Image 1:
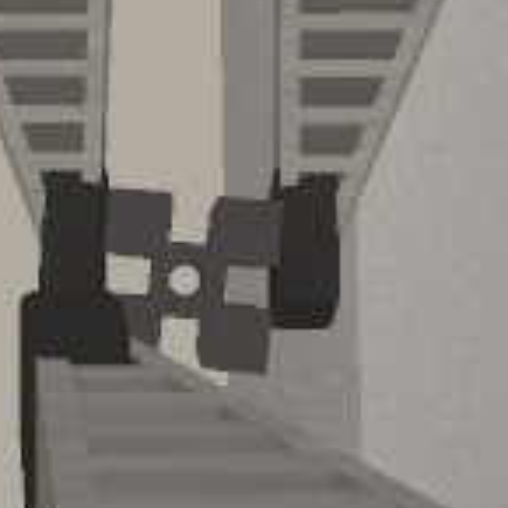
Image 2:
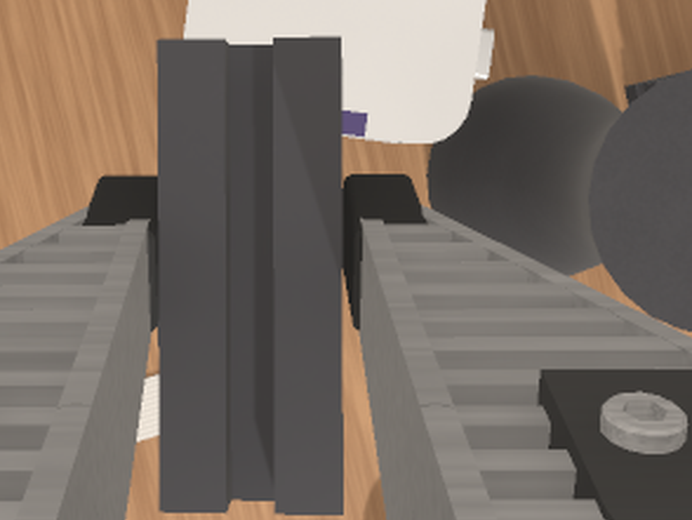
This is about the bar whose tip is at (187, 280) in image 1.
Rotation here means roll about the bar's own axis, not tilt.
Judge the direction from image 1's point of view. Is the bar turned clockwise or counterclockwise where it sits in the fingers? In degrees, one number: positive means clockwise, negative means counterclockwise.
4
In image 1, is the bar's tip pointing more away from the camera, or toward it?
Toward
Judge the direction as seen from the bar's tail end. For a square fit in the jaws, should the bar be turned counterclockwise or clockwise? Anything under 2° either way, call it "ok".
Clockwise
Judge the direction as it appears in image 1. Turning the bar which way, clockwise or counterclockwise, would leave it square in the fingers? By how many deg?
4° counterclockwise
